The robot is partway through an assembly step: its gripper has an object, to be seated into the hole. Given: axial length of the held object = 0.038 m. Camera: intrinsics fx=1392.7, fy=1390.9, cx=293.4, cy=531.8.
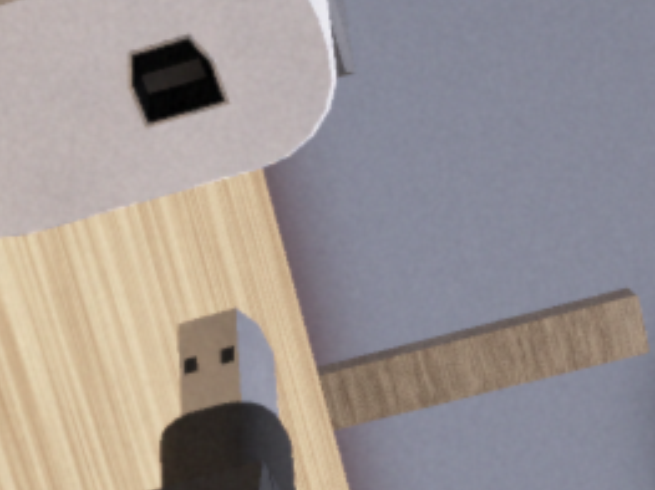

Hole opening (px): x=173, y=80
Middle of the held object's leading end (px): x=221, y=338
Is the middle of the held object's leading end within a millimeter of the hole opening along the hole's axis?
No
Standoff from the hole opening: 32.3 mm
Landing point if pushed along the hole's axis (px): x=216, y=147
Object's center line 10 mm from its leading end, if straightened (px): x=222, y=411
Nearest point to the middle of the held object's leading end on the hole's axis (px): x=170, y=269
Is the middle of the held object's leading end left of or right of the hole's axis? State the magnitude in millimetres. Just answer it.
Right, 4.6 mm
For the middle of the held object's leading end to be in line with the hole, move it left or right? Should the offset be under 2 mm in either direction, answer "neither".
Left
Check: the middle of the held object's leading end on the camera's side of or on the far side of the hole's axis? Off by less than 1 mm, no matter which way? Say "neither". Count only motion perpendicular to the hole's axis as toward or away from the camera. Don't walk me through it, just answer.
Far side
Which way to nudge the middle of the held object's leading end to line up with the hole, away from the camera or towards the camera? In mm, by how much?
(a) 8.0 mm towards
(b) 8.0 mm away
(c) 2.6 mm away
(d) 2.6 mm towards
a
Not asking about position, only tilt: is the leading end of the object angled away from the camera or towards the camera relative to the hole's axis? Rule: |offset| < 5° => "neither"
Towards
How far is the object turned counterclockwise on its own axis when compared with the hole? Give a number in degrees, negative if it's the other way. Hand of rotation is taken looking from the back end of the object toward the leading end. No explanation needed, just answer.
+2
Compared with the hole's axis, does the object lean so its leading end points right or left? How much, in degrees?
Left, 1°
